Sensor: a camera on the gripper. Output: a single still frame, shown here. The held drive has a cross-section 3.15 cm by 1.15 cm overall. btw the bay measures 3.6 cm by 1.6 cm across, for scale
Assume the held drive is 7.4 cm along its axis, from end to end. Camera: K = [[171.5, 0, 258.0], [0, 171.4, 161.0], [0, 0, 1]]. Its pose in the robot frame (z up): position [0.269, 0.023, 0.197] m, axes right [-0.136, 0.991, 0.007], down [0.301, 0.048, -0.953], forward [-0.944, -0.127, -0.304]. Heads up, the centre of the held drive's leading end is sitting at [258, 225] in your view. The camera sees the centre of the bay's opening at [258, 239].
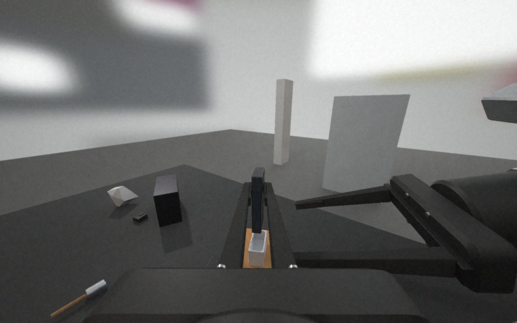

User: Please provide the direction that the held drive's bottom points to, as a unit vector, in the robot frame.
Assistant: [0.00, 0.00, -1.00]

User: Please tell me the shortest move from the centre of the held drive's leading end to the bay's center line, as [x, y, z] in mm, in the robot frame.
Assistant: [-0.2, 0.4, 0.0]

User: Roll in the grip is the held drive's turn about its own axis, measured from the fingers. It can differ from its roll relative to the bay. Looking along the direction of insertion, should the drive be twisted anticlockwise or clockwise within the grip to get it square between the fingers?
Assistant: anticlockwise

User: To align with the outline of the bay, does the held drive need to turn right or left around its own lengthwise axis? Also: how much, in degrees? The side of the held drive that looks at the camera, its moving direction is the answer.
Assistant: 0 degrees

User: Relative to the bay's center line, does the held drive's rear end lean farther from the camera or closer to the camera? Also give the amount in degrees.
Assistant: 0 degrees

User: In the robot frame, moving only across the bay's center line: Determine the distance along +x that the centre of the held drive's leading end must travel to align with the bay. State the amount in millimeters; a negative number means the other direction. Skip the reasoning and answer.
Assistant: 0

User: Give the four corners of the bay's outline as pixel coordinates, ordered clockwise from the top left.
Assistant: [254, 230], [265, 231], [262, 251], [249, 249]

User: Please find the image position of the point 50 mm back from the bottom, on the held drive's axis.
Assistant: [258, 190]

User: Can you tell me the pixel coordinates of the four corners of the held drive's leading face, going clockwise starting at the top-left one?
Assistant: [256, 217], [263, 218], [260, 233], [252, 232]

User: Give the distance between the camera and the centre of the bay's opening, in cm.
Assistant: 25.0 cm

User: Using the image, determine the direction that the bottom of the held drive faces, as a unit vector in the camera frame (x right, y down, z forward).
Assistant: [-0.01, 0.95, 0.30]

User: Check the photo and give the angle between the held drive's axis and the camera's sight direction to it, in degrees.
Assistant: 52 degrees

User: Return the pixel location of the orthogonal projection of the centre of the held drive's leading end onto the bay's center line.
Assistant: [258, 225]

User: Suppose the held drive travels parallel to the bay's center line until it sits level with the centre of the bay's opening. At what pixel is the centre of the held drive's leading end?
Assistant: [257, 239]
